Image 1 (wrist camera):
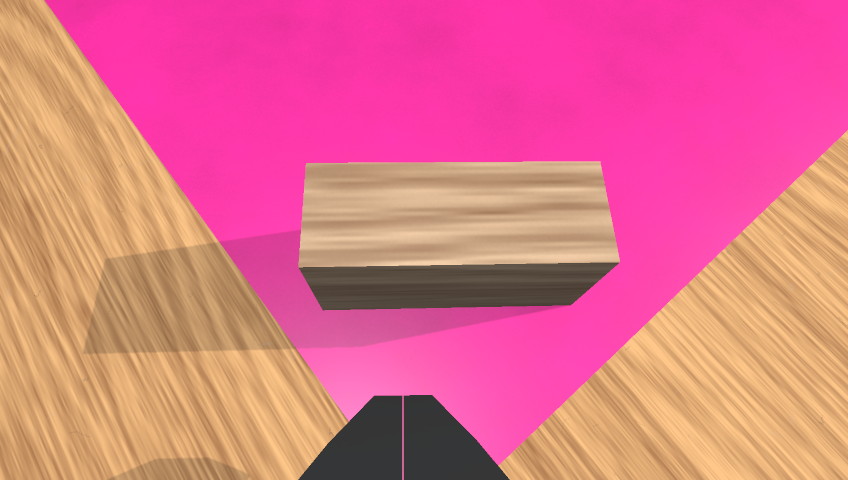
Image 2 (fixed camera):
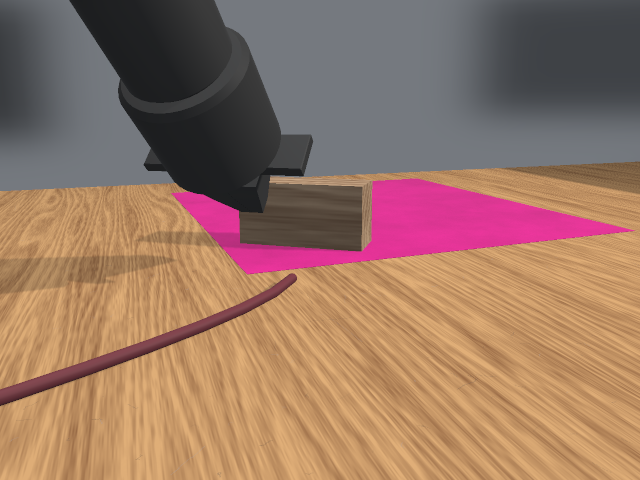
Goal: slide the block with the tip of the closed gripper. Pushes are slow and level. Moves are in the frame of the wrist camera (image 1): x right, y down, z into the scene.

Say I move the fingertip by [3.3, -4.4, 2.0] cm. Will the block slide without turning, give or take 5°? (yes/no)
no

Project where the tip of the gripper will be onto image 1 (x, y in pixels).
[522, 229]

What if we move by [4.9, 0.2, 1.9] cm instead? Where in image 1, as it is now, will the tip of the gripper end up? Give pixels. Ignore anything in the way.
[578, 393]
